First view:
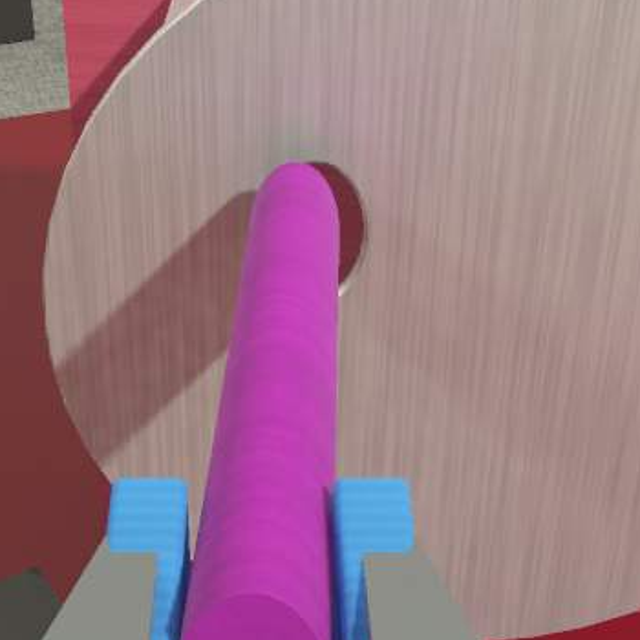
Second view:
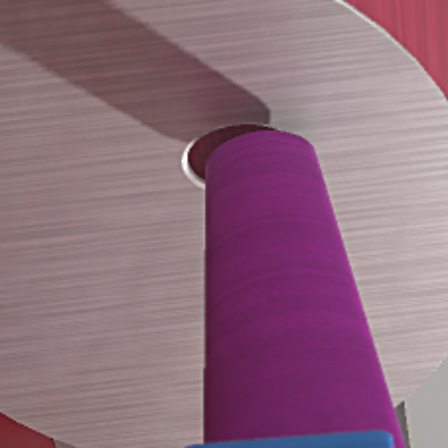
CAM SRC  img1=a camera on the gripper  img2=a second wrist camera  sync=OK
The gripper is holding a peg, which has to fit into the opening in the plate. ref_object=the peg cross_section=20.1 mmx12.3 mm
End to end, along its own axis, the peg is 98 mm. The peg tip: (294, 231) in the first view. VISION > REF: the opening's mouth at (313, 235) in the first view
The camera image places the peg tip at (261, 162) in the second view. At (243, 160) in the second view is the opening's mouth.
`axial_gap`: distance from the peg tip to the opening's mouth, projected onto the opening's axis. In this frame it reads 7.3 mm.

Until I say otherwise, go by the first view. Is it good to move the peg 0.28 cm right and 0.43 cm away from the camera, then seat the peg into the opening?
Not yet. Tilt the peg's back end 7° away from the camera, pivoting on its tip. Then make that move, and slide it straight in.
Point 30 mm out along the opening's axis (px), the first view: (307, 349)
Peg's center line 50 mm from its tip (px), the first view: (278, 404)
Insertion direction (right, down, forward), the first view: [0.06, -0.56, 0.83]
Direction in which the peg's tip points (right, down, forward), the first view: [0.05, -0.45, 0.89]
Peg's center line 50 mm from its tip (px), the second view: (287, 341)
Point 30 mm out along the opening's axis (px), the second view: (227, 246)
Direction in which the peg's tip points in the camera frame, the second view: [-0.20, -0.52, 0.83]
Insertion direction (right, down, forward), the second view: [-0.07, -0.53, 0.84]
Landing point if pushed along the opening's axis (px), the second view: (263, 145)
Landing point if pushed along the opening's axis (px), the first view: (296, 207)

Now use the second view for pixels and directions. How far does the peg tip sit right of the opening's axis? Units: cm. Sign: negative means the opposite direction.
0.34
